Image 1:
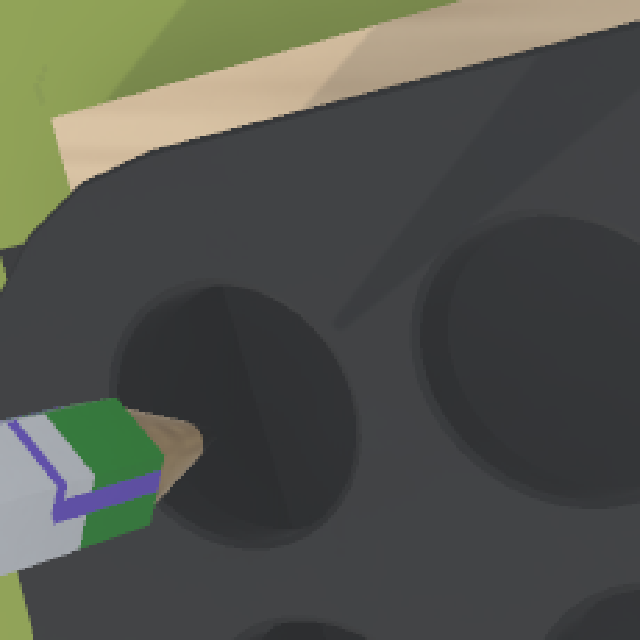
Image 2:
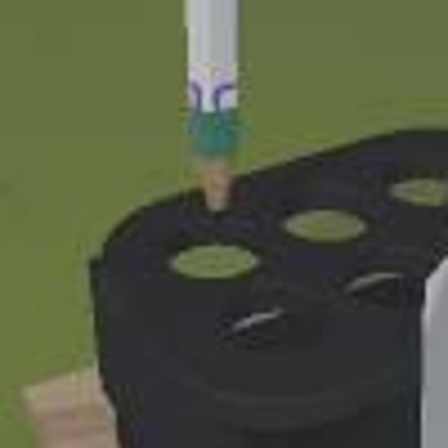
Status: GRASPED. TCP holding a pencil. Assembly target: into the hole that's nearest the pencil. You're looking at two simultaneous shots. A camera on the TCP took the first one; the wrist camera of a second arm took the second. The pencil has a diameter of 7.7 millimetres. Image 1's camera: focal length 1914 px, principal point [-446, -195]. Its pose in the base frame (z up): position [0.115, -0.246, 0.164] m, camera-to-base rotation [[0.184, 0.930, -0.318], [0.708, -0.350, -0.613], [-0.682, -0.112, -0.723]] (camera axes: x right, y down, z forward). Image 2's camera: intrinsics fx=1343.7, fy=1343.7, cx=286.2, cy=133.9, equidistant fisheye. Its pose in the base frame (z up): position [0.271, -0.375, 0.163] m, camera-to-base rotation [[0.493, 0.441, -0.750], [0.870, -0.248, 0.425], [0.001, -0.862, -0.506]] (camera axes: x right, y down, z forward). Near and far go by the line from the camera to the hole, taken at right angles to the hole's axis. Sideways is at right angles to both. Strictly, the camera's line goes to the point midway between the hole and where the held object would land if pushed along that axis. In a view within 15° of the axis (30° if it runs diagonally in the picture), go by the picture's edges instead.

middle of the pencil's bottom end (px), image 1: [209, 434]
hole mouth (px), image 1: [228, 412]
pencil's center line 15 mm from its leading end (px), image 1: [90, 468]
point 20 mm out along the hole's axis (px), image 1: [72, 455]
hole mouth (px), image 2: [213, 246]
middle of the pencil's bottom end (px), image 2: [217, 225]
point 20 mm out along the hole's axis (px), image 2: [209, 133]
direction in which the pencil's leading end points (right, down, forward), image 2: [0.00, 0.86, 0.50]
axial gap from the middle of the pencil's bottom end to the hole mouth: 4 mm
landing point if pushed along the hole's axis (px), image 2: [218, 248]
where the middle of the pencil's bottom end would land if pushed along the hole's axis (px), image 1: [239, 425]
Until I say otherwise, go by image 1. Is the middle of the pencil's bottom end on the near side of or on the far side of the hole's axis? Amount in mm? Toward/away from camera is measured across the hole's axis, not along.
0 mm
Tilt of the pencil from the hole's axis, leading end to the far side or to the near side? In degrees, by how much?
0°
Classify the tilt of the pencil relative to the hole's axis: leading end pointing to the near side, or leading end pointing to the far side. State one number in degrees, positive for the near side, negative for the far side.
0
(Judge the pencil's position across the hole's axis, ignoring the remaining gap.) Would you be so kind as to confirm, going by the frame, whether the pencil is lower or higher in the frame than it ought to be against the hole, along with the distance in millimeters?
Lower, 1 mm
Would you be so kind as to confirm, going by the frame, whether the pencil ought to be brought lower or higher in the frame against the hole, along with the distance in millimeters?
Higher, 1 mm
